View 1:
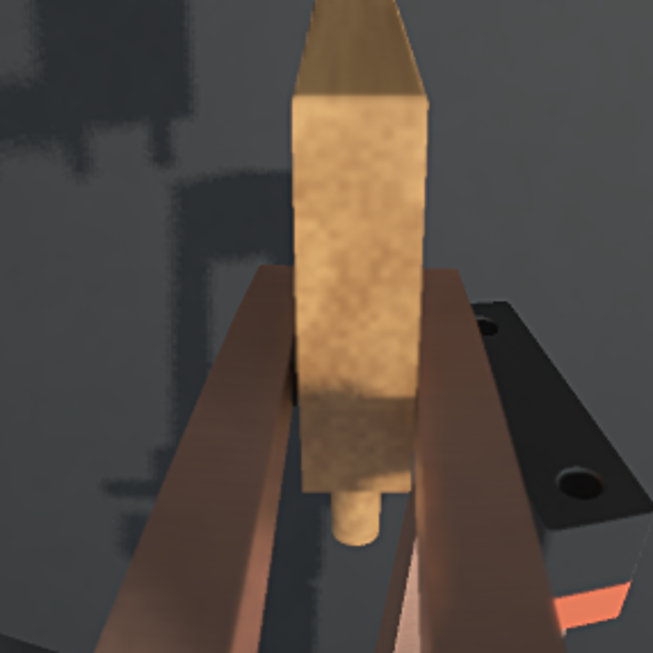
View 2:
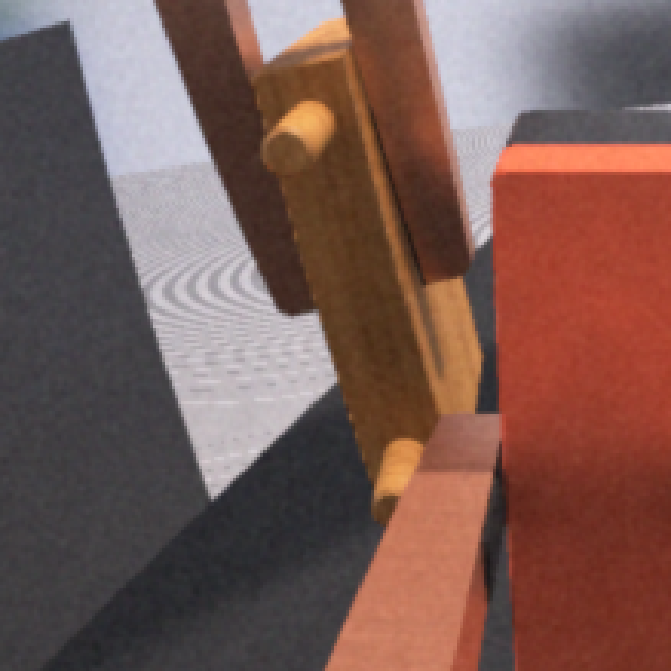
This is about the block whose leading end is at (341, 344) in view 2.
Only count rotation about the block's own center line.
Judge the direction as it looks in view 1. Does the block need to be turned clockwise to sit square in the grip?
Yes
